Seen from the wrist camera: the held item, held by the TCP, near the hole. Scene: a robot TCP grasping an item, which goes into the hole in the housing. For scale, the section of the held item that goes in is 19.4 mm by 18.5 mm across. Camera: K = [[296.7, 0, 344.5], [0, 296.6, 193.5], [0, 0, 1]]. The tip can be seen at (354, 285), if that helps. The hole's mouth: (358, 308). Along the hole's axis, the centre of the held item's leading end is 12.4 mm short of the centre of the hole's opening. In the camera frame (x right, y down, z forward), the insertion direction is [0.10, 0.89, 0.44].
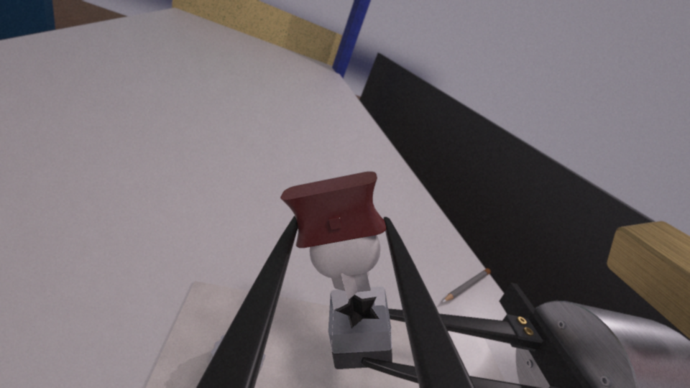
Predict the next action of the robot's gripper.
Swing the item's tail end 6° right and 4° toward the camera, pivoting on its tip. Move the item 1.0 mm right and 3.6 mm toward the camera. Then slide it straight in.

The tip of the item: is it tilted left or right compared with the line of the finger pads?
Right
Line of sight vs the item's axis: 50°
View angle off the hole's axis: 42°
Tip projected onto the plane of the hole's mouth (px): (356, 303)
